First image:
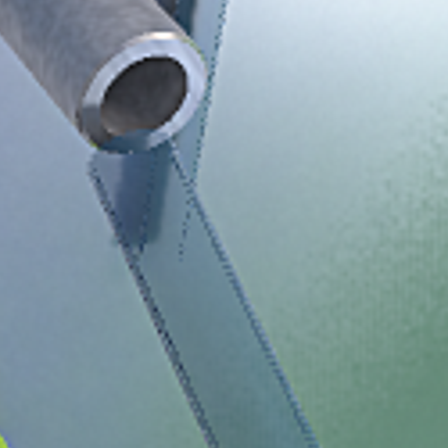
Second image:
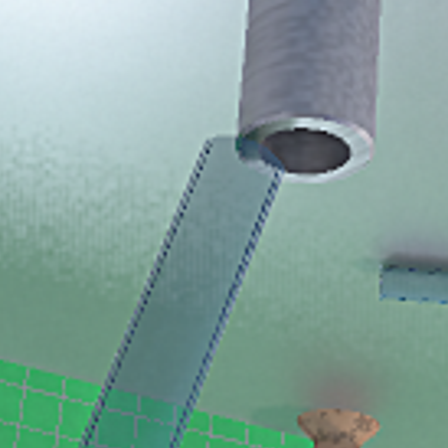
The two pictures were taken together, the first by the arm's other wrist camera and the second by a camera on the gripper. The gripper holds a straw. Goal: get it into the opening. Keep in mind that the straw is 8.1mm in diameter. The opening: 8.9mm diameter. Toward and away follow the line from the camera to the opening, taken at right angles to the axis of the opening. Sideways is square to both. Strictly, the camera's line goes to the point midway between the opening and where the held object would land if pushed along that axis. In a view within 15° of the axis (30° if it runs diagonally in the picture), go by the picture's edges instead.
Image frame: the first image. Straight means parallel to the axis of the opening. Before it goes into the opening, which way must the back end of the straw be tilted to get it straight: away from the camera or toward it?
The back end must be tilted 7° toward the camera.

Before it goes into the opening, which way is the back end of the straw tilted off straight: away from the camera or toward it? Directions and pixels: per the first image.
The back end is tilted 7° away from the camera.

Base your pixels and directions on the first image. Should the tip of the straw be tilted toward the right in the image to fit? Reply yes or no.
no

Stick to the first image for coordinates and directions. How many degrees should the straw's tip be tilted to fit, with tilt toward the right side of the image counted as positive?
-12°

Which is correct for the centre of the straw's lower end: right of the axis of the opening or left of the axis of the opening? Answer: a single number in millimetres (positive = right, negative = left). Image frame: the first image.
-4.6

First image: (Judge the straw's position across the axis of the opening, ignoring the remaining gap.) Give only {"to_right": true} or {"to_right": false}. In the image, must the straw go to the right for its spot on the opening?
{"to_right": true}

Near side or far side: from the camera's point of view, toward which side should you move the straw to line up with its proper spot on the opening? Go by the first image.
Near side

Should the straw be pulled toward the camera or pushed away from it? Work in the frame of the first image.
pulled
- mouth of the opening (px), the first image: [145, 97]
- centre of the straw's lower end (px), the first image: [130, 158]
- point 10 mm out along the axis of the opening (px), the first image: [201, 161]
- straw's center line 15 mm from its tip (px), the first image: [191, 289]
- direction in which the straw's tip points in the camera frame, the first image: [-0.45, -0.77, 0.45]
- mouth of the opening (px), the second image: [304, 152]
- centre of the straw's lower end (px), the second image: [243, 160]
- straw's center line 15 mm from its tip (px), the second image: [191, 290]
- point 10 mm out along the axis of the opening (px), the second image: [297, 244]
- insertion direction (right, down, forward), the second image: [0.16, -0.89, 0.43]
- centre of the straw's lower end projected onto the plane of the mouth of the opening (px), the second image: [244, 148]
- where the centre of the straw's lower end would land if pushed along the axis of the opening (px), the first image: [123, 149]
